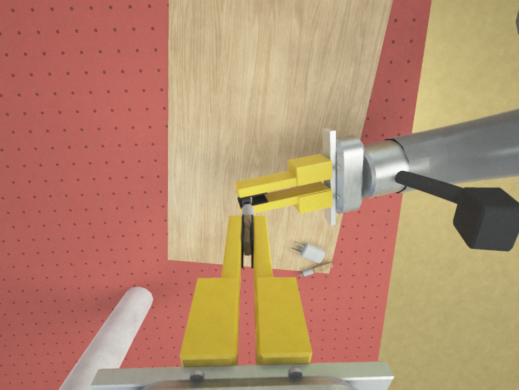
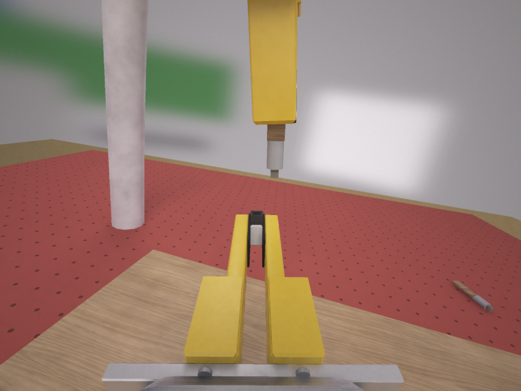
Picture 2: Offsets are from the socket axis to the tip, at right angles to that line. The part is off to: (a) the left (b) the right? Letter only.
b
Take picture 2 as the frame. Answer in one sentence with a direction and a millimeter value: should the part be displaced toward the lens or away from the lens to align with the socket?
It should be displaced 2.8 mm away from the lens.
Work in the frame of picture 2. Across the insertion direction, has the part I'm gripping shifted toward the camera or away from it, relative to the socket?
It has shifted toward the camera.
